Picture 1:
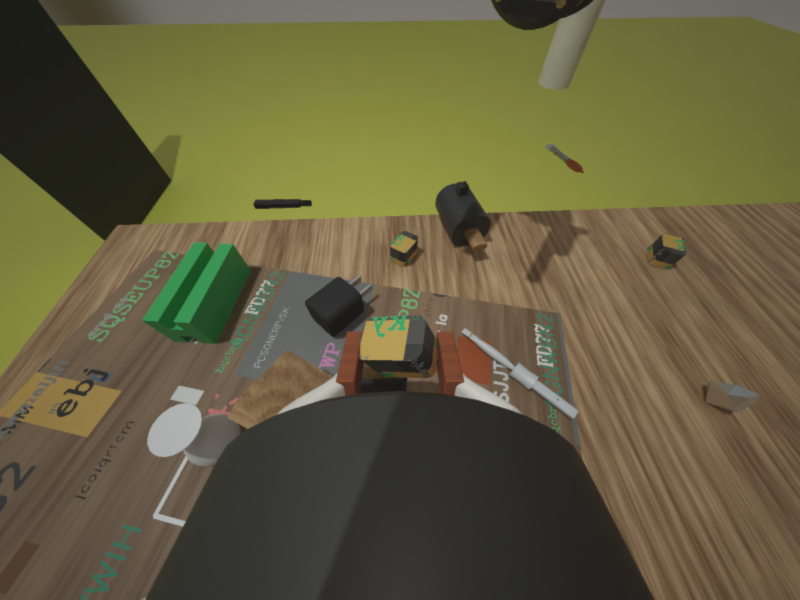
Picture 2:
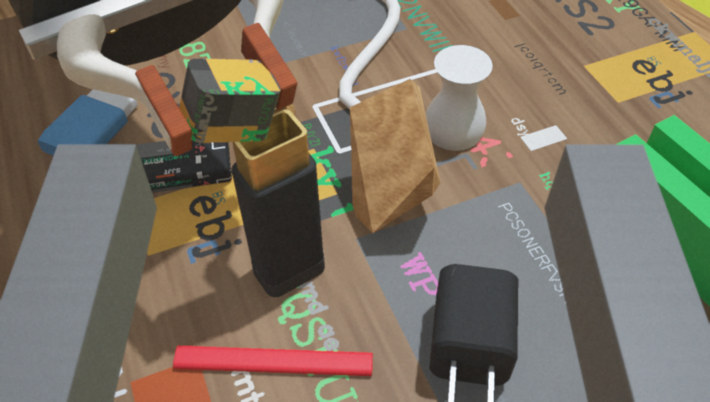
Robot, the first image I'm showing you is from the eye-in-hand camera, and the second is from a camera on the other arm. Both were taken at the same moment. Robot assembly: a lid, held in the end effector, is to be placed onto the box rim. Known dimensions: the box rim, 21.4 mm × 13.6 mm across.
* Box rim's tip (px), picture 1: [378, 352]
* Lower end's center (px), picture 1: [407, 356]
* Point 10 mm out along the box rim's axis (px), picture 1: [376, 342]
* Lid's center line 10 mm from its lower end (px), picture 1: [398, 346]
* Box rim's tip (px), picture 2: [269, 133]
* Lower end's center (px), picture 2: [222, 124]
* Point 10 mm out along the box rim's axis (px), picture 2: [265, 111]
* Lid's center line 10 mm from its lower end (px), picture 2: [229, 98]
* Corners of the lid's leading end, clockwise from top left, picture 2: [175, 107], [251, 107], [270, 141], [190, 144]
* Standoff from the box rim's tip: 7.0 mm
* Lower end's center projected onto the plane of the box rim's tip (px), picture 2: [226, 140]
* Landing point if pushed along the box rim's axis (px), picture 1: [407, 363]
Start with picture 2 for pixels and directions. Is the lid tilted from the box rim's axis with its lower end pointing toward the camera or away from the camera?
Toward
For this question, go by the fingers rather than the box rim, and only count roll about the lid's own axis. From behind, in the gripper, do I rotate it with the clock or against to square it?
against
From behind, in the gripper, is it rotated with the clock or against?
with
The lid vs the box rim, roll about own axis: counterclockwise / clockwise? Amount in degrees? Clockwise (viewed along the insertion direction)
10° clockwise
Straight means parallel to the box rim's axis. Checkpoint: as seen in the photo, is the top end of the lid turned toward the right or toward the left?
right
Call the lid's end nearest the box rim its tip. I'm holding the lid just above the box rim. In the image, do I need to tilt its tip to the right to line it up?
Yes
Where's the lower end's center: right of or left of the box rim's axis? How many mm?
13.4 mm left
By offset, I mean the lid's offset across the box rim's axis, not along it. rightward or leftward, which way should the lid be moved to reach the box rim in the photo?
rightward
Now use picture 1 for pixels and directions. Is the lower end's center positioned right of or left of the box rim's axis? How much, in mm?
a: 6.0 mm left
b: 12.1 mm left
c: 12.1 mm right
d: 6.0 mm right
c
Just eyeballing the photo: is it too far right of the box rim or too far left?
It's too far right.
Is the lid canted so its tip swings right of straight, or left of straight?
Right
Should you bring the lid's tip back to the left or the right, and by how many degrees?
The left, 21°
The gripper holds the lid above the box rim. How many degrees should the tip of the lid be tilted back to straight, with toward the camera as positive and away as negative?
-3°
